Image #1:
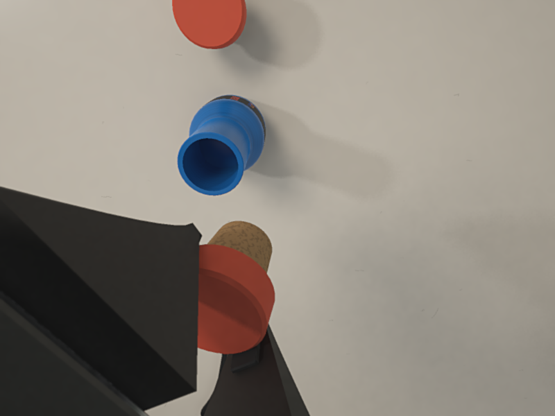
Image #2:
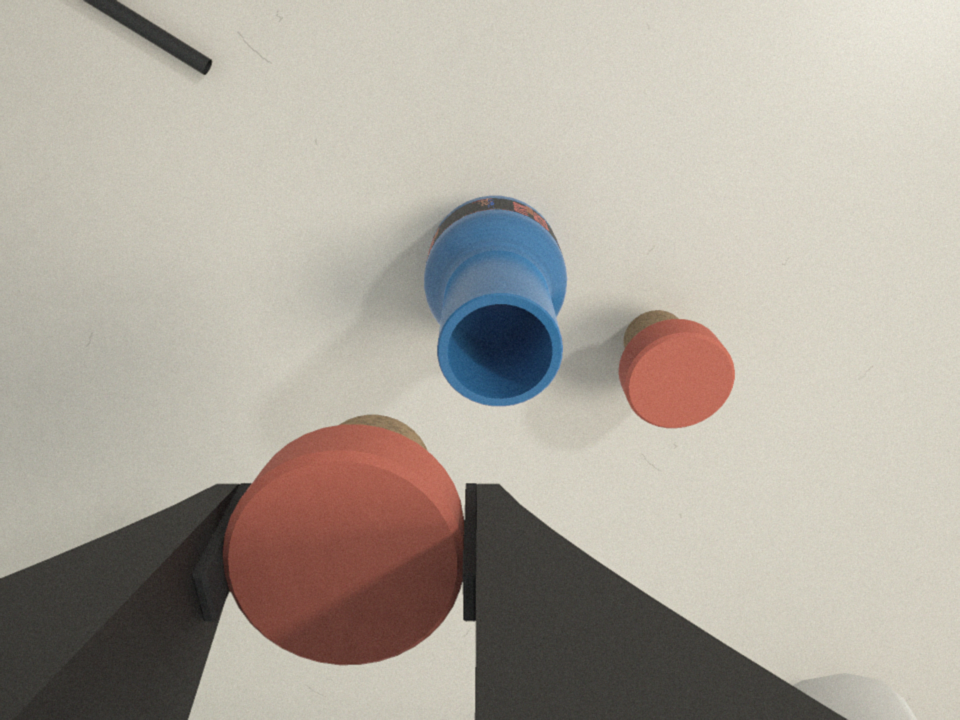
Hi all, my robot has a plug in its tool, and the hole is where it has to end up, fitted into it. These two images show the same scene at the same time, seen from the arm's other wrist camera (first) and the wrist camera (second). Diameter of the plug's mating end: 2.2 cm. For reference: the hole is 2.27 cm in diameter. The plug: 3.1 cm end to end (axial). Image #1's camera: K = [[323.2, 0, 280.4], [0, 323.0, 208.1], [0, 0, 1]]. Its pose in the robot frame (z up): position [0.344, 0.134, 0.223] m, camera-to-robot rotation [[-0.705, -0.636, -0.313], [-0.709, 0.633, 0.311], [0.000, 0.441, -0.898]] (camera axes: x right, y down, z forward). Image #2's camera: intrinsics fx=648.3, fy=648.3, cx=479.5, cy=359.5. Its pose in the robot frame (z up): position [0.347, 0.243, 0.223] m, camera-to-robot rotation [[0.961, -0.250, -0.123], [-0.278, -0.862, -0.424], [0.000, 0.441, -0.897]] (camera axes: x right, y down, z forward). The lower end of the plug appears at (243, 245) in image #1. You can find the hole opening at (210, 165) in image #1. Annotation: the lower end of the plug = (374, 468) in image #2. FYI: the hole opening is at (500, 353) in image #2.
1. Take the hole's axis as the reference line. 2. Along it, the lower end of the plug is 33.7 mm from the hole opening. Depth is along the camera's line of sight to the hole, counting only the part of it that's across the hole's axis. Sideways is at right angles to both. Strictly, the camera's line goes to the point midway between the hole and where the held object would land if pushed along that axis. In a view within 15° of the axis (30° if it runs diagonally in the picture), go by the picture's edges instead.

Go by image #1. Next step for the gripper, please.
Tilt the plug's rear end 9° right and 8° to the near side, pivoting on its leading end. Shift the plug 21.4 mm left and 9.6 mm to the near side. Then push it straight in.
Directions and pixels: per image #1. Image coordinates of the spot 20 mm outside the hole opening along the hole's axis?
(199, 183)
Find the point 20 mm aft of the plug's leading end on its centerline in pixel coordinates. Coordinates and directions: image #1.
(222, 287)
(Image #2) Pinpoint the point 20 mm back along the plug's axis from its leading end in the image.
(356, 524)
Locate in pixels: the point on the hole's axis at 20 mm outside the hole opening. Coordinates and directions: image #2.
(502, 399)
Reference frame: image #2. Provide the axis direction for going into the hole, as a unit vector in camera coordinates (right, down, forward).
[0.00, -0.44, 0.90]
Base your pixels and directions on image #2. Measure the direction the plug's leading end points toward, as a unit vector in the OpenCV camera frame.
[-0.03, -0.24, 0.97]
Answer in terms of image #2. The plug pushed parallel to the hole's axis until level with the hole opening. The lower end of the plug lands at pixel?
(396, 377)
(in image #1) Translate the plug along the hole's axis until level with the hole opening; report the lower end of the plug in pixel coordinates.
(251, 203)
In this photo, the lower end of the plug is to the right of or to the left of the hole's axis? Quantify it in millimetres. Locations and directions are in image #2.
21.8 mm left
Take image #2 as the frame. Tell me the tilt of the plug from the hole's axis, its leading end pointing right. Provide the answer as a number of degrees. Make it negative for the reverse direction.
-1
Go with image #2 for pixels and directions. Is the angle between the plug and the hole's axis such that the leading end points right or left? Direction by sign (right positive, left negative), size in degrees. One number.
-1
